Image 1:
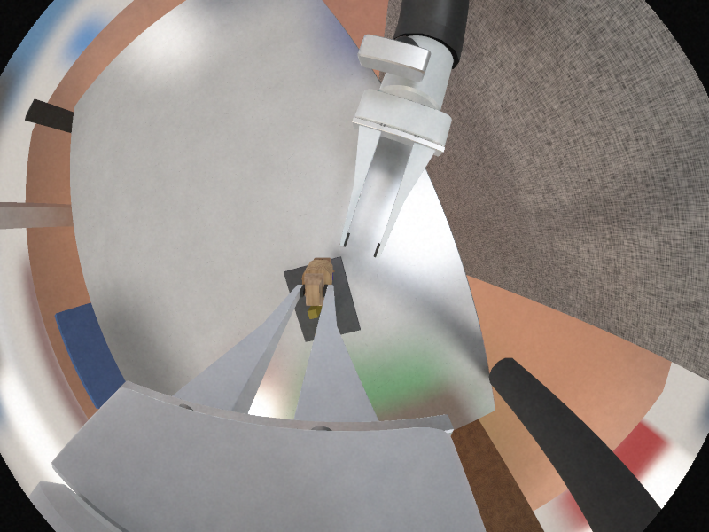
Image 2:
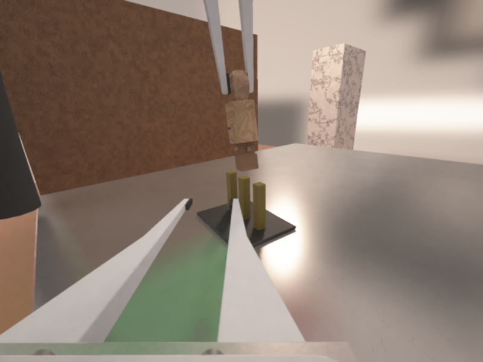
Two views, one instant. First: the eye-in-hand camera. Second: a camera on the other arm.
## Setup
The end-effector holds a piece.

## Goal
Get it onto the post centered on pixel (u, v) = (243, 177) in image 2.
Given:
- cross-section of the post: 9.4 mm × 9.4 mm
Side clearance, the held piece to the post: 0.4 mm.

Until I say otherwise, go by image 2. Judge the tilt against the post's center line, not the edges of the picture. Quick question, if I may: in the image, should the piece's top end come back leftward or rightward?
It should come back 5° rightward.
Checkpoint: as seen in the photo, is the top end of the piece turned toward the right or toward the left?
left
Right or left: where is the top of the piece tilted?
left
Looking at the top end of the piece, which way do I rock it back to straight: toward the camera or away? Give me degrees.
Toward the camera, 6°
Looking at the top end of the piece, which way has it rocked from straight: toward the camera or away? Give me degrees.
Away from the camera, 6°
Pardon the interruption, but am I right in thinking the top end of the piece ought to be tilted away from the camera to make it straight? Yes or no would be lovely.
No
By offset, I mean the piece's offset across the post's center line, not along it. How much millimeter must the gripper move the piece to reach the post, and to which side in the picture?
3.4 mm to the left
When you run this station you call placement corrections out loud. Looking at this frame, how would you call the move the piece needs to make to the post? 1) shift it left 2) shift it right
1
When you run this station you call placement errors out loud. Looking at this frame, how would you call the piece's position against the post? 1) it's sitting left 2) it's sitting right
2
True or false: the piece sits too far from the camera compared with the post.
False
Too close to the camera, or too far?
Too close.
